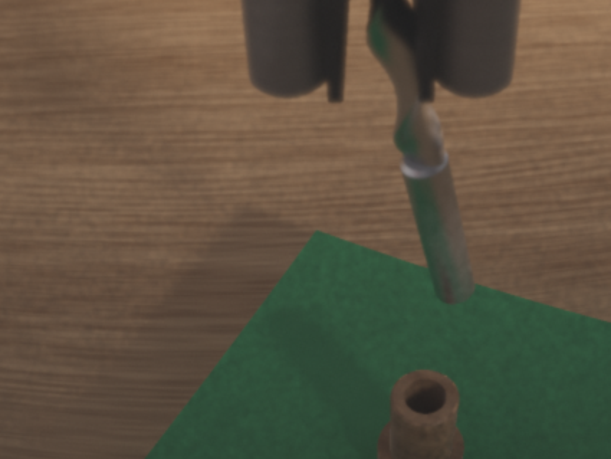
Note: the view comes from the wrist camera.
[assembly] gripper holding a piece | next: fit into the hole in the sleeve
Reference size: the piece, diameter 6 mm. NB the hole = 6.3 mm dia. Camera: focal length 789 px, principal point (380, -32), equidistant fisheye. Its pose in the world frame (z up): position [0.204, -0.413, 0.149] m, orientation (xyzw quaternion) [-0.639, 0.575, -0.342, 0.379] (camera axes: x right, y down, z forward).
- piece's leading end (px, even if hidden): (455, 289)
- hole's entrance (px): (425, 396)
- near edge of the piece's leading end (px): (454, 303)
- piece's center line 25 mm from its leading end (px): (428, 179)
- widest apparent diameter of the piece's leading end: 32 px
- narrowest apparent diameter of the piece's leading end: 26 px
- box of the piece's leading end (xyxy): [439, 276, 471, 302]
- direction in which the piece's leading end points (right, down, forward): [0.20, 0.83, 0.51]
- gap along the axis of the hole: 11.6 mm
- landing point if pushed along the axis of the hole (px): (450, 333)
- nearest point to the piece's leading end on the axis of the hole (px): (428, 355)

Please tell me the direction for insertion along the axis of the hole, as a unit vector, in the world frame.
[0.00, 0.00, -1.00]

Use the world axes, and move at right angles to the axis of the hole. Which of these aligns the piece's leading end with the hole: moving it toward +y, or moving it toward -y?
+y

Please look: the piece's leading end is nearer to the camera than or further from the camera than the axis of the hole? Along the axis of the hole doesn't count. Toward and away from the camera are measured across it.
further

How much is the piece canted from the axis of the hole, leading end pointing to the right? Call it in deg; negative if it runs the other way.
11

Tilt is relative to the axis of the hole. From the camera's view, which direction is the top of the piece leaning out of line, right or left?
Left

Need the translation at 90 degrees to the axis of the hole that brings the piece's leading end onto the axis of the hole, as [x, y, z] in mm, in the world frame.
[-12.1, 3.2, 0.0]

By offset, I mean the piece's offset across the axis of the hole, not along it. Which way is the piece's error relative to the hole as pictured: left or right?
Right

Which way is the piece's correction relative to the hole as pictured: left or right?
Left

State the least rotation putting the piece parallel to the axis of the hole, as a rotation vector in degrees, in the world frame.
[11, 4, 0]

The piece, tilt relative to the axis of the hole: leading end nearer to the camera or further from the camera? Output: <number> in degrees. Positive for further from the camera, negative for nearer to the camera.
5

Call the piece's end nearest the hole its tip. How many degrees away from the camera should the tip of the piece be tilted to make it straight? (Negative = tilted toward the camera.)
-5°
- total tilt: 12°
